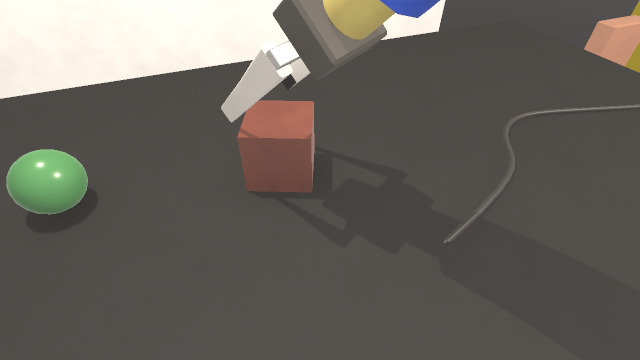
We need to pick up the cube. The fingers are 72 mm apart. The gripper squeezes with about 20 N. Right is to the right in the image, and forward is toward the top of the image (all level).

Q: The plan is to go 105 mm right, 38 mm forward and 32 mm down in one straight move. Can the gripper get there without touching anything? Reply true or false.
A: false
